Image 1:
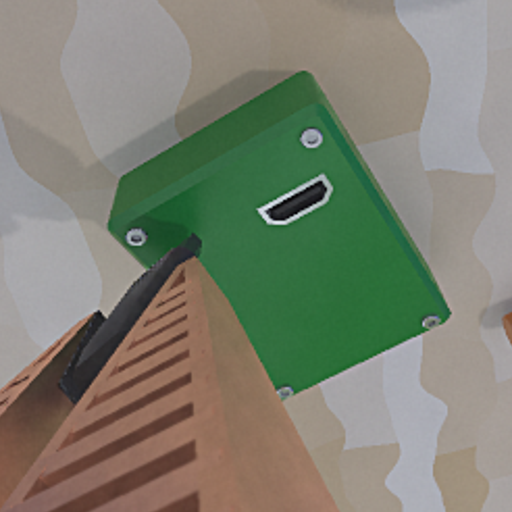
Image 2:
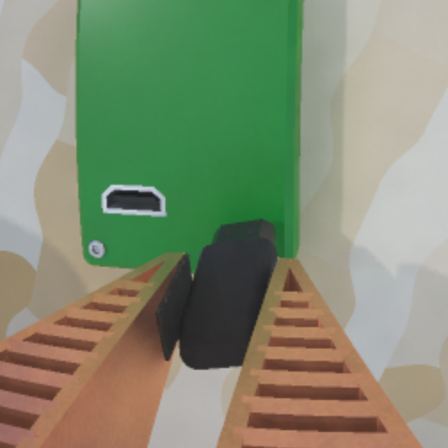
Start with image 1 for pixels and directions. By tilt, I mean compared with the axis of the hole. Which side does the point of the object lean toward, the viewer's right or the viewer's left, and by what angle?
The viewer's right, 11°
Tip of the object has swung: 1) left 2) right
2
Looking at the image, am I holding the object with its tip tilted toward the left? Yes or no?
No
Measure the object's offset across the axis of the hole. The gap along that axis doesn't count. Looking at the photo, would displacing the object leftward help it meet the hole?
No
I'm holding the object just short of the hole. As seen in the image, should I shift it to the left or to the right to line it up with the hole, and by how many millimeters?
To the right, 26.6 mm
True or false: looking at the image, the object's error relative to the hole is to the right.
False
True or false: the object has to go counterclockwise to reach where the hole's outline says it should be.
False.
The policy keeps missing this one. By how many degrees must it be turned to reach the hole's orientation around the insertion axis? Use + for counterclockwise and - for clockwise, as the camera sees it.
-12°
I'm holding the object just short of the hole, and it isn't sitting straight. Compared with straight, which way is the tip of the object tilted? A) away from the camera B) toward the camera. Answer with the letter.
A
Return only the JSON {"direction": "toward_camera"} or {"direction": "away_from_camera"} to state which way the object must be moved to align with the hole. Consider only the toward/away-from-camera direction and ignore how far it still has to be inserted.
{"direction": "toward_camera"}
